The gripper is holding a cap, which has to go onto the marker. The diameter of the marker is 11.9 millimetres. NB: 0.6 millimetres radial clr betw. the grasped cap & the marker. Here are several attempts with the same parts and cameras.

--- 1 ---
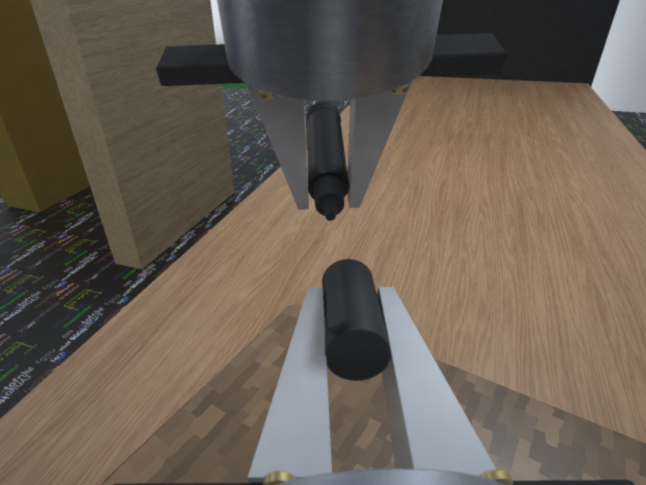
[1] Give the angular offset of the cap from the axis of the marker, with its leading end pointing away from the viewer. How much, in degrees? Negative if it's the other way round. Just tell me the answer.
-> 17

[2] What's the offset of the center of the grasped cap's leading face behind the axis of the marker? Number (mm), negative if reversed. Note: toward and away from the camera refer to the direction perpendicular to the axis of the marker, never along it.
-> 2
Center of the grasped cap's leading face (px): [347, 280]
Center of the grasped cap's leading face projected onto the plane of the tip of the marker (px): [341, 220]
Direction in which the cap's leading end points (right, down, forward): [0.01, -0.48, 0.88]

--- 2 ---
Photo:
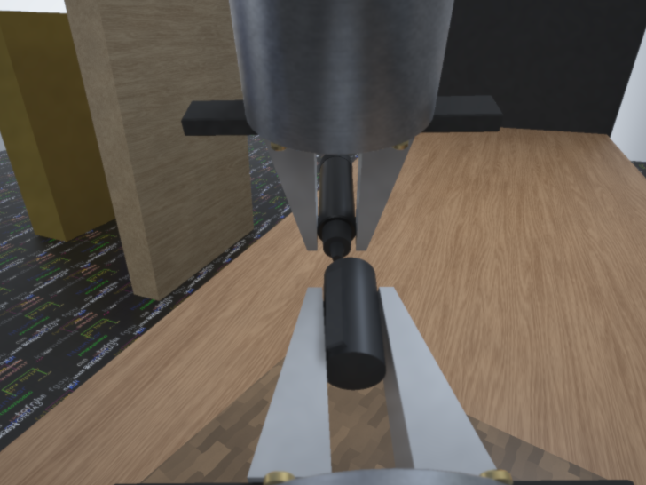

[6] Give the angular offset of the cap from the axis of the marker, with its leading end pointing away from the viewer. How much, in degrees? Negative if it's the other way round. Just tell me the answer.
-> 0

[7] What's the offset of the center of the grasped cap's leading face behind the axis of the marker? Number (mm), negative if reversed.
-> -13

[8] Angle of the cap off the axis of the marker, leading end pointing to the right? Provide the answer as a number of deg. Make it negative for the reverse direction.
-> 0
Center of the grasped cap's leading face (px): [349, 276]
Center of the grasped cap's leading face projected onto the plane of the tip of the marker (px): [347, 229]
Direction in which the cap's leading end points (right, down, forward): [0.05, -0.65, 0.76]
